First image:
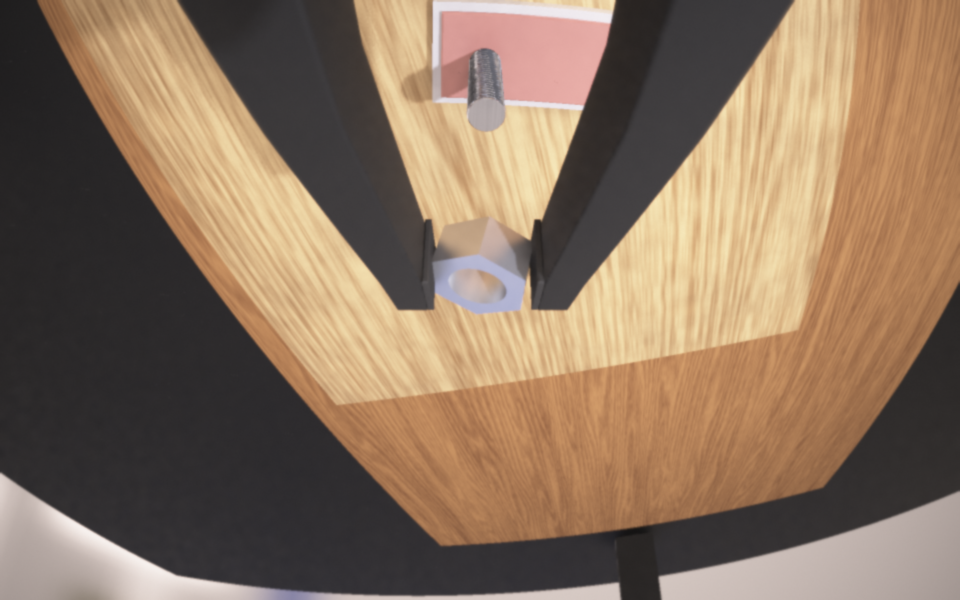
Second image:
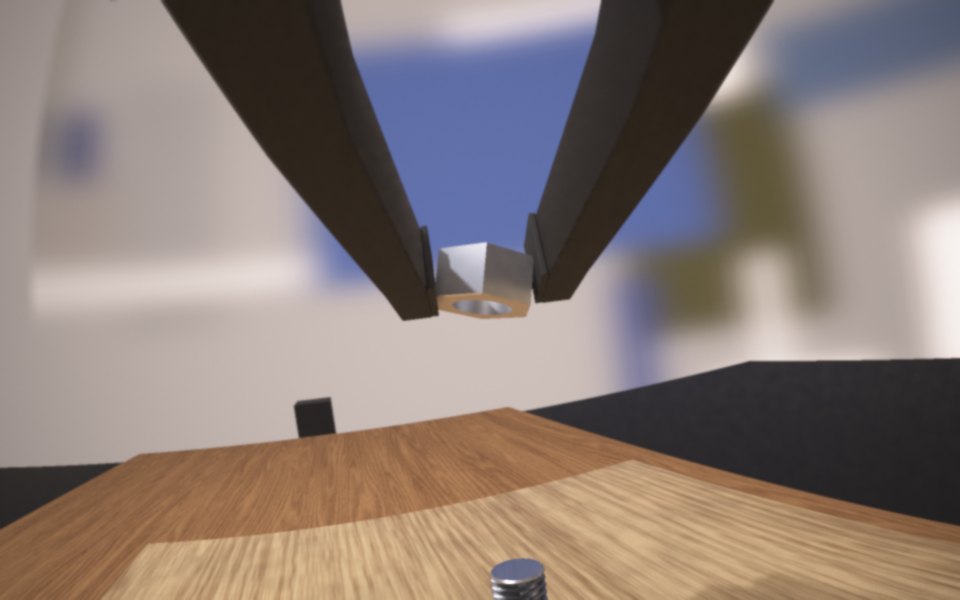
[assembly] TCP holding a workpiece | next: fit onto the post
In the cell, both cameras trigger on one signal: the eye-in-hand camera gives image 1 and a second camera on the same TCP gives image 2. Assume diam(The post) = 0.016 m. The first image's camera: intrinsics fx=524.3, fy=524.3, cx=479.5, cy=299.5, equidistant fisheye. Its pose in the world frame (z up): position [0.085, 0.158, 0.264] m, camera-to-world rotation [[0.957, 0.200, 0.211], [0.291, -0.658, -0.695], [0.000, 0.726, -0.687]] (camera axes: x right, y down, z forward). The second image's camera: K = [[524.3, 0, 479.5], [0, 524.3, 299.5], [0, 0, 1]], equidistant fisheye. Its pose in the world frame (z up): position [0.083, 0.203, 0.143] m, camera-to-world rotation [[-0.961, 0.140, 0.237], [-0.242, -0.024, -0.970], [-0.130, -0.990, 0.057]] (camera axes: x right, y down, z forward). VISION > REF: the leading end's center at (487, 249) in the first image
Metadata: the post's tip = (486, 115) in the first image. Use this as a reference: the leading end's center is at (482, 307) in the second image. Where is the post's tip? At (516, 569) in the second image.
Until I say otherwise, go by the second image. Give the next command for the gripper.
Swing the workpiece's back end 12.1° to the left and 11.5° nearer to the camera, pivoting on its leading end. Shift the workpiece 5.6 mm nearer to the camera. Then slide it straight on.
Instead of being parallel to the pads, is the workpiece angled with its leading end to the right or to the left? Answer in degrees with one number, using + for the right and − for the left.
-12.7
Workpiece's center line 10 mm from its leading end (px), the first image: (480, 276)
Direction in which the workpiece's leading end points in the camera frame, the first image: [0.22, -0.82, 0.53]
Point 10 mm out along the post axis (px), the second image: (512, 538)
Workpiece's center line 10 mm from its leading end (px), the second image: (485, 273)
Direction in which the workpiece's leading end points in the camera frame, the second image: [-0.08, 0.96, -0.25]
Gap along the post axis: 74.9 mm
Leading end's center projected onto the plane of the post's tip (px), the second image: (515, 560)
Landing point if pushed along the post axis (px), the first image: (485, 127)
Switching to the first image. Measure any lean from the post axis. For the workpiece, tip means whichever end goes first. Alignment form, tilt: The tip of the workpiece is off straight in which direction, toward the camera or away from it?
The tip is off straight by 10.5° toward the camera.
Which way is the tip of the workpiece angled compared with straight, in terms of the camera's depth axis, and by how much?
Toward the camera, 10.5°
